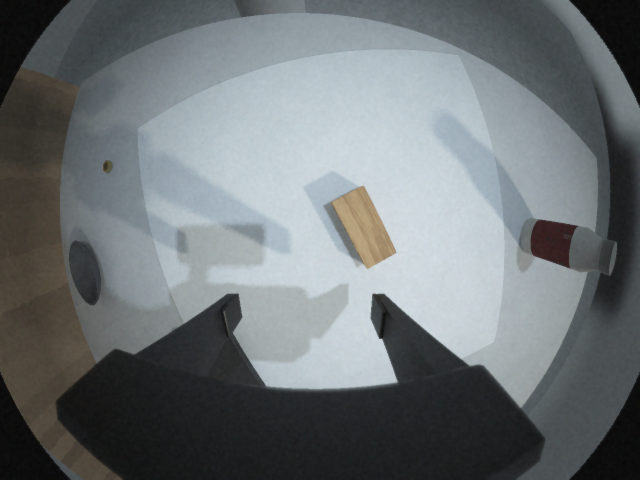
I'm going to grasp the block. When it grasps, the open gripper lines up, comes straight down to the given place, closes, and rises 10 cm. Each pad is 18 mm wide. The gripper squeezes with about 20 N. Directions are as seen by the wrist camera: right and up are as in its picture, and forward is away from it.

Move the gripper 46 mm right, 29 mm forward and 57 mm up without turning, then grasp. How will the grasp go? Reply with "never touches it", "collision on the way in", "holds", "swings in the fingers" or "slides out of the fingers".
holds

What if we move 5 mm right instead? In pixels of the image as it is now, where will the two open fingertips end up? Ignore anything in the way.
[248, 306] and [378, 305]

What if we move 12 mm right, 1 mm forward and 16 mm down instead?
[259, 328] and [386, 326]

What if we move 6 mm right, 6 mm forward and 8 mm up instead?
[251, 292] and [378, 291]

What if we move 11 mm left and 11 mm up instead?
[224, 288] and [354, 289]

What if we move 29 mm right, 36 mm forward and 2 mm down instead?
[291, 297] and [394, 293]

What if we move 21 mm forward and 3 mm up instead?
[250, 293] and [364, 293]

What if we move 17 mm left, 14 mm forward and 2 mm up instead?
[226, 295] and [342, 297]

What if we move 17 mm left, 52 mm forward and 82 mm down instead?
[250, 365] and [335, 368]
